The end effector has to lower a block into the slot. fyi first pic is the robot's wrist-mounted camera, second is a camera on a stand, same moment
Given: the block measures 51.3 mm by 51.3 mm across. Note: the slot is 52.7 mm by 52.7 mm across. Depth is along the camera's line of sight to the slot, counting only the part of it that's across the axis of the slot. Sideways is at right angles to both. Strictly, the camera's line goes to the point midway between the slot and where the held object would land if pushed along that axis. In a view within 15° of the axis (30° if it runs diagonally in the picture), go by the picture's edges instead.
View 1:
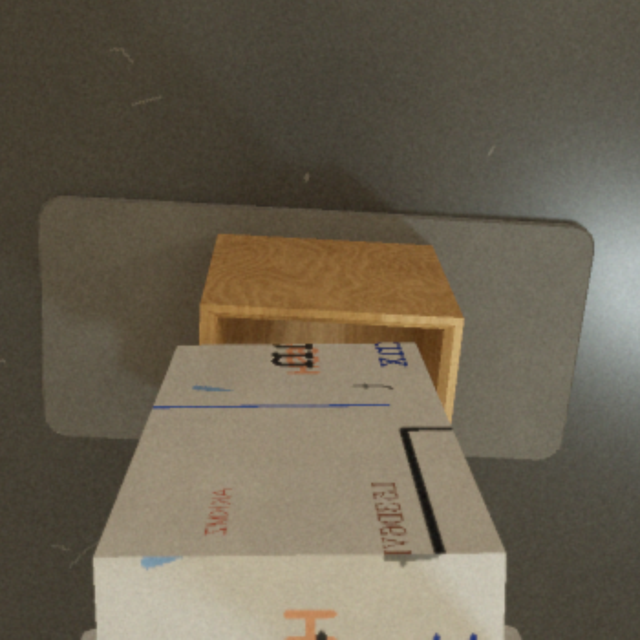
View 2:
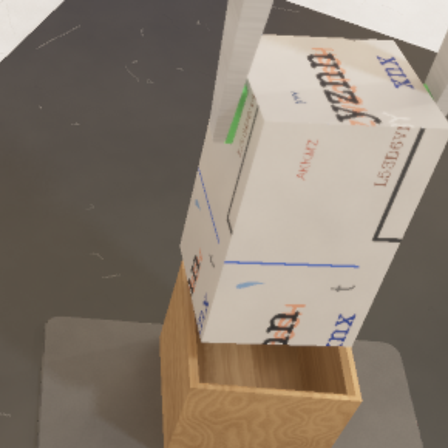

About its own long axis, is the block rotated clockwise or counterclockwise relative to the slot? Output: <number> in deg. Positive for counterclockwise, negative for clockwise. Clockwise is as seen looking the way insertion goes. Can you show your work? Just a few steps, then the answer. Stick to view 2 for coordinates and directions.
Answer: Across its tip, its midline runs from (190, 291) to (331, 295)
Matched to the slot, that would run from (189, 288) to (333, 299)
So it's rolled about 4° counterclockwise
Final answer: 4

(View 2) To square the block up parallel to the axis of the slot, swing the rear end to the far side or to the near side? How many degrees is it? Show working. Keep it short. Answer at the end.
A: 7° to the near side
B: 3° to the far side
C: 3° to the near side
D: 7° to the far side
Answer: If it were straight, the block would be seen about 44° from end-on
It's seen about 51° from end-on
Its rear end leans 51 - 44 = 7° to the far side, so its tip points to the near side
Final answer: A

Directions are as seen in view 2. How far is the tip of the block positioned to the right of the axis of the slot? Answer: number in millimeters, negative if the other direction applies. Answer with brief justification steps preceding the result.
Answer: Tip at (261, 293), slot at (267, 327)
Gap along the axis ≈ 15.8 mm
Pushed straight in, it lands at (249, 321)
Its miss has a component of 18.5 px left
Scale that way ≈ 2.77 px/mm
Offset = 18.5 / 2.77 = 6.7 mm
Final answer: -6.7

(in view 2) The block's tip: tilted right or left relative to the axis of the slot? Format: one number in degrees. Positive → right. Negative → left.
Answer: 3
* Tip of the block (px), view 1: (297, 456)
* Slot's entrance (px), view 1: (323, 427)
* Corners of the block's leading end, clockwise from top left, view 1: (177, 345), (415, 342), (412, 562), (184, 564)
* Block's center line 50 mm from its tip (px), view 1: (299, 589)
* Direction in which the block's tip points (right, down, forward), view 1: [0.00, -0.16, 0.99]
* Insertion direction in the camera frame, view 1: [0.00, -0.29, 0.96]
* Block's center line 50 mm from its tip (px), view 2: (301, 174)
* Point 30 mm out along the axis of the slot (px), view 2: (291, 272)
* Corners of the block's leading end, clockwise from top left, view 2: (179, 246), (314, 250), (351, 346), (201, 342)
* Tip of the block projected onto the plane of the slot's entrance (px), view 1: (297, 418)
